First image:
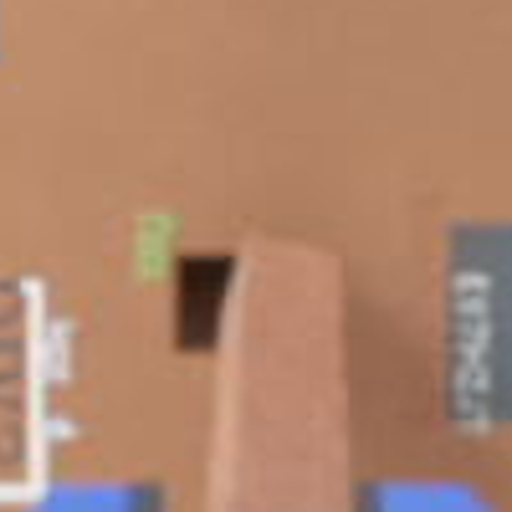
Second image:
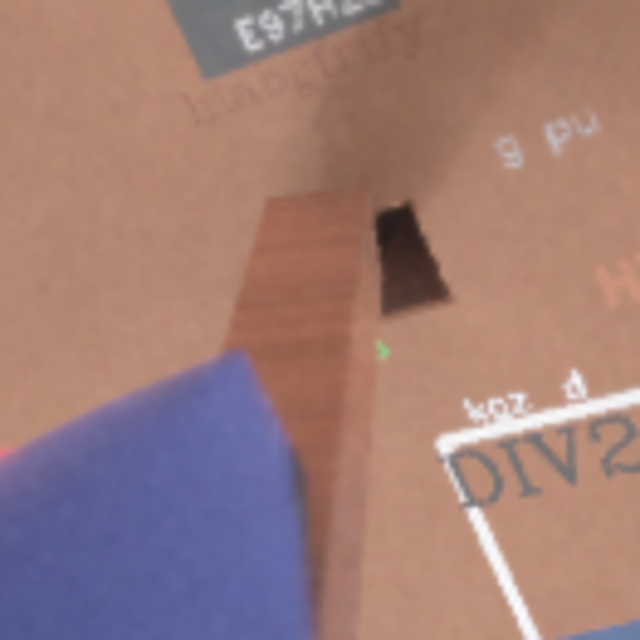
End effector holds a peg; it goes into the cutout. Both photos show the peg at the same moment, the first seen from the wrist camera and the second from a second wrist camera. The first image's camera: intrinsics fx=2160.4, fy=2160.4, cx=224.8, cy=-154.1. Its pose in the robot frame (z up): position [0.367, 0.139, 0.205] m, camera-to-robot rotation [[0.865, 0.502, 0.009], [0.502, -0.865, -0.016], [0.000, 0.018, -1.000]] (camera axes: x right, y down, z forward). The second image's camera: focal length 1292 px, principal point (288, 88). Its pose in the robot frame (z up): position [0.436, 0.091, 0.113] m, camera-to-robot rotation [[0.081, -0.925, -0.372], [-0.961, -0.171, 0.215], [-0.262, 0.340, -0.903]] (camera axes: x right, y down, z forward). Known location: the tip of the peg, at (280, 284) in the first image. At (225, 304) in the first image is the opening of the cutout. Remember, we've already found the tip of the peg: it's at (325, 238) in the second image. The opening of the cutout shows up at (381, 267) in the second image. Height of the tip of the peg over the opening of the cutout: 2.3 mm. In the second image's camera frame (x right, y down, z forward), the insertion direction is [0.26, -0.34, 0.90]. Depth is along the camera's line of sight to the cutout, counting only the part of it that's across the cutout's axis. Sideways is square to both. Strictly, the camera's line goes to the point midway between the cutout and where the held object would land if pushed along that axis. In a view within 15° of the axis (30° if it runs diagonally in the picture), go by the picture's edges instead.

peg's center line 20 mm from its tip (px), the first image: (278, 389)
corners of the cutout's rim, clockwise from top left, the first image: (176, 255), (275, 255), (275, 354), (176, 354)
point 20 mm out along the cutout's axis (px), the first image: (226, 367)
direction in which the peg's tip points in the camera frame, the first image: [0.03, -0.18, 0.98]
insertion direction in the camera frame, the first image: [0.00, -0.02, 1.00]
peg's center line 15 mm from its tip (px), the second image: (307, 337)
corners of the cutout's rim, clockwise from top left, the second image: (312, 235), (408, 205), (451, 299), (354, 326)
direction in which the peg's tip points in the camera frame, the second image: [0.10, -0.31, 0.94]
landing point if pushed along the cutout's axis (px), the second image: (332, 224)
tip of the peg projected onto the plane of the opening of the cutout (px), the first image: (279, 278)
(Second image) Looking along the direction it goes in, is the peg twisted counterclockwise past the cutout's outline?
No.
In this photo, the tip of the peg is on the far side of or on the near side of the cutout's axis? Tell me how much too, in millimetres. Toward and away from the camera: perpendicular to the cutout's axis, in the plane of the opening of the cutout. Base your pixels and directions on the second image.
near side, 1 mm
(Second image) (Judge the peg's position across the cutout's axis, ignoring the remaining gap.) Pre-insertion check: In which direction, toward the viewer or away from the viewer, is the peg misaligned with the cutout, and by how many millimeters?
Toward the viewer, 1 mm
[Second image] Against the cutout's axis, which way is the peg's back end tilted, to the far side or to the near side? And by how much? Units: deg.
near side, 6°
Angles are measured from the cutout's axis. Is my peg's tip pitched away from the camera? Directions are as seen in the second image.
Yes.
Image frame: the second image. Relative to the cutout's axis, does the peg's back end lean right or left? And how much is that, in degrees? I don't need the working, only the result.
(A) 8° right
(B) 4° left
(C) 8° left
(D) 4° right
A
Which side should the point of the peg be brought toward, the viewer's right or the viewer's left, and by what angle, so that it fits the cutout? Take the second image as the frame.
The viewer's right, 8°
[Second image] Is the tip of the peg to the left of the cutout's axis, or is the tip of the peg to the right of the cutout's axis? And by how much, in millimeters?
left, 5 mm
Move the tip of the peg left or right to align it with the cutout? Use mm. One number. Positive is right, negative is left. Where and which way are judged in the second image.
5
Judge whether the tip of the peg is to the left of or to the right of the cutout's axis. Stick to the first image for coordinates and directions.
right
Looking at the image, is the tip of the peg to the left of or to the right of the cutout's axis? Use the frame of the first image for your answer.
right
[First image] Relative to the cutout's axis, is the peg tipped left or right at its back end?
left
